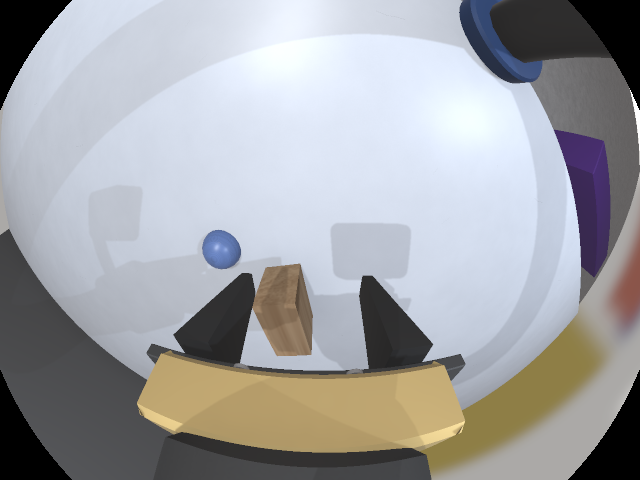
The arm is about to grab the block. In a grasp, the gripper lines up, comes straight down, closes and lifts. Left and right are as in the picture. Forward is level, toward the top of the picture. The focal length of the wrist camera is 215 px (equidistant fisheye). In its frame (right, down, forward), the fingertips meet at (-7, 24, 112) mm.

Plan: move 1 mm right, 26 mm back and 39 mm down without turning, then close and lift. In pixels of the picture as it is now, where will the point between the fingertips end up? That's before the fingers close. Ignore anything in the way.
(312, 279)

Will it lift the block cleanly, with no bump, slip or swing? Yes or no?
No
